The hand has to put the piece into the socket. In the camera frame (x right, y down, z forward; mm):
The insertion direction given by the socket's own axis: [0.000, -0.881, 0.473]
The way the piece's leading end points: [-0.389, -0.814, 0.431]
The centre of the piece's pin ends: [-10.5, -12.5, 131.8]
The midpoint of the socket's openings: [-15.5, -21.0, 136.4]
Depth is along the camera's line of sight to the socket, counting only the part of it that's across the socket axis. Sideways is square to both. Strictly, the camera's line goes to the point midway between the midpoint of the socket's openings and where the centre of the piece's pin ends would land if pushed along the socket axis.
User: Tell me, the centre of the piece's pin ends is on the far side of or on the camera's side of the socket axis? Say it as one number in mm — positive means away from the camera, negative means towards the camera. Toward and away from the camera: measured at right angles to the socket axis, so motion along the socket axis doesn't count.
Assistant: -0.7
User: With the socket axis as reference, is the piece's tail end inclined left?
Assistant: no
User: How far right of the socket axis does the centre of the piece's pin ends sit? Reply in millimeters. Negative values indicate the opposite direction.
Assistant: +5.0
